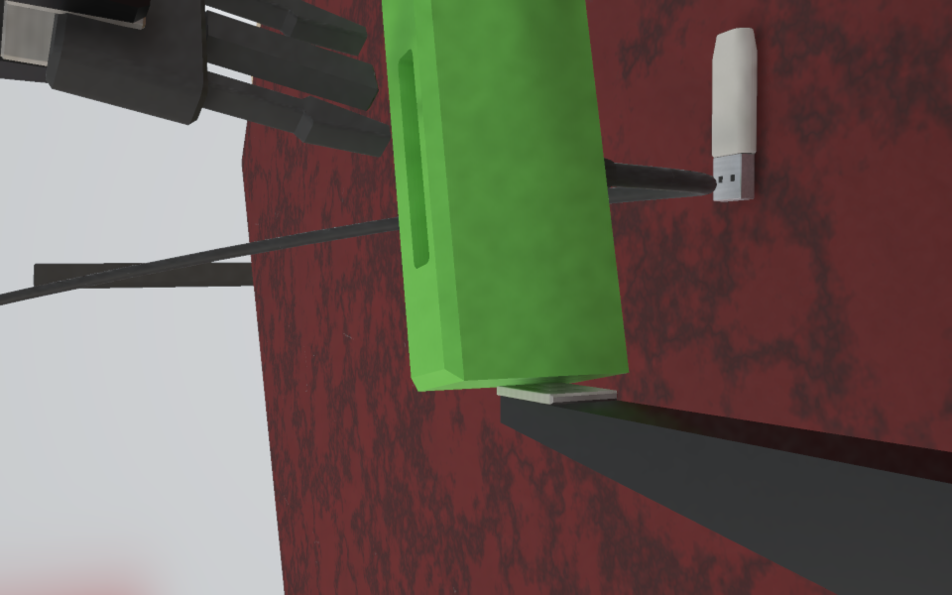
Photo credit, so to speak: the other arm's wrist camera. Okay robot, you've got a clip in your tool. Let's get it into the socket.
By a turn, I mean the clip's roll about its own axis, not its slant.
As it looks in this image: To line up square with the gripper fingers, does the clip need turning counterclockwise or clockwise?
Clockwise
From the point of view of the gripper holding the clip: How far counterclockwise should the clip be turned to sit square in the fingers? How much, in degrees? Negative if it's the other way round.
-30
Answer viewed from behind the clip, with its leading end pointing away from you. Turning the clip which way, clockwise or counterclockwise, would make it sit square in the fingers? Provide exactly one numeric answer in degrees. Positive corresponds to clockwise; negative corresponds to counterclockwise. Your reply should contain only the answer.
30
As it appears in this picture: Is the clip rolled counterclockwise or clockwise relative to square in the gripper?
Counterclockwise
